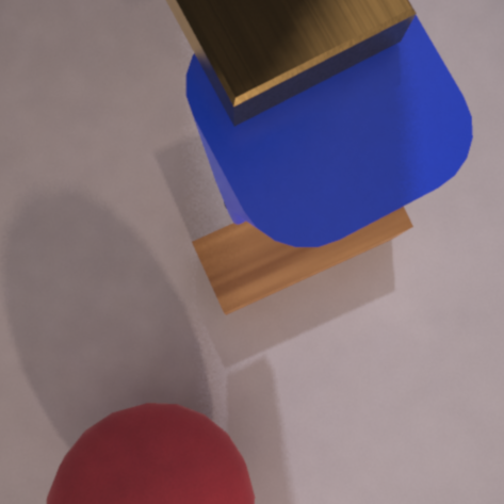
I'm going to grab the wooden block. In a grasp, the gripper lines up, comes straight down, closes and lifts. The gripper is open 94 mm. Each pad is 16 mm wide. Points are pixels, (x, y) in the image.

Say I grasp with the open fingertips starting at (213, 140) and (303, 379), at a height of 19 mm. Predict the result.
It's held firmly, and lifts cleanly.
